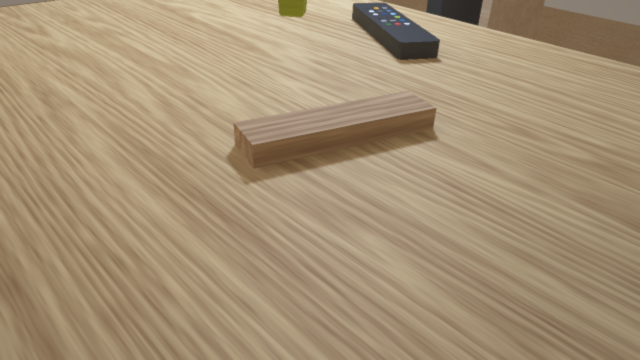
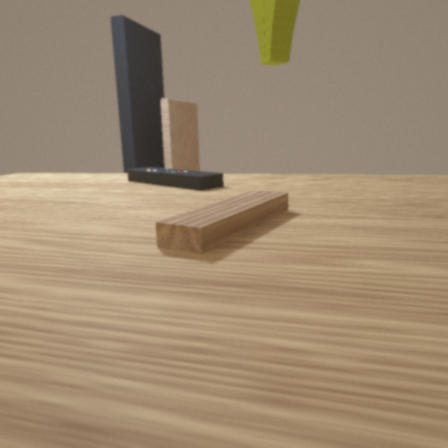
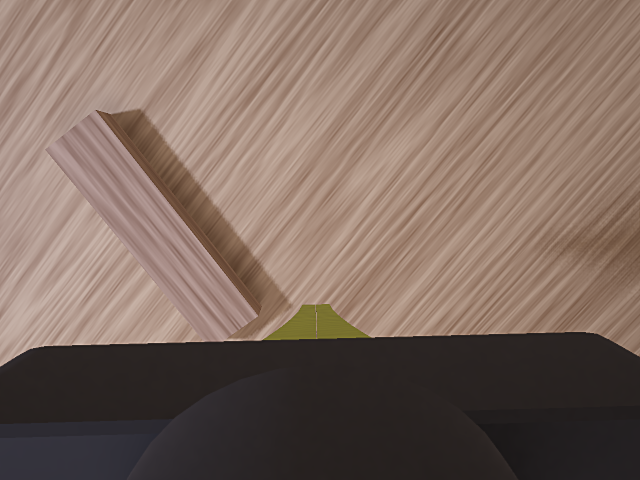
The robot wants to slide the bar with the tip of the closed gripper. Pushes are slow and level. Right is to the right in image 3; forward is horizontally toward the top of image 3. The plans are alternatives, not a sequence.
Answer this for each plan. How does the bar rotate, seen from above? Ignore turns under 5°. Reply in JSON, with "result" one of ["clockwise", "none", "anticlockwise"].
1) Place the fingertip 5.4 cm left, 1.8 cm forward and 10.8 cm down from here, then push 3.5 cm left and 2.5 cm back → {"result": "clockwise"}
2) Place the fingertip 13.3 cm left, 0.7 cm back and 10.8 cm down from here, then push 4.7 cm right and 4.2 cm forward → {"result": "clockwise"}
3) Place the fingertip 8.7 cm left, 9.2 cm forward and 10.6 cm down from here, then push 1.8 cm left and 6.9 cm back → {"result": "anticlockwise"}
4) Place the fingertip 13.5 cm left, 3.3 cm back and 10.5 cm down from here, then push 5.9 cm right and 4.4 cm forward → {"result": "anticlockwise"}
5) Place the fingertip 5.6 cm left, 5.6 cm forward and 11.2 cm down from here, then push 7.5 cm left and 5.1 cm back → {"result": "anticlockwise"}
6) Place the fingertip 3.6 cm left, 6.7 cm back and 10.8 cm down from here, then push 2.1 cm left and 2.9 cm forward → {"result": "none"}
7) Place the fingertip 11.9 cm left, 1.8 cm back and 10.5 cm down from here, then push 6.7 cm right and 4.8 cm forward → {"result": "anticlockwise"}
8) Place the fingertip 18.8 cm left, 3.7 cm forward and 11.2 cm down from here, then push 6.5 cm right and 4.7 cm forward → {"result": "clockwise"}
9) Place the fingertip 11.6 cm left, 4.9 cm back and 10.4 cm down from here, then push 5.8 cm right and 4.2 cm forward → {"result": "anticlockwise"}
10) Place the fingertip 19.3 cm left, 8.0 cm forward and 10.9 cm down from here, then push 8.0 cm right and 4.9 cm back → {"result": "clockwise"}
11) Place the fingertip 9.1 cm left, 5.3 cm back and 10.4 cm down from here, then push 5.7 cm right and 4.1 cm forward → {"result": "anticlockwise"}
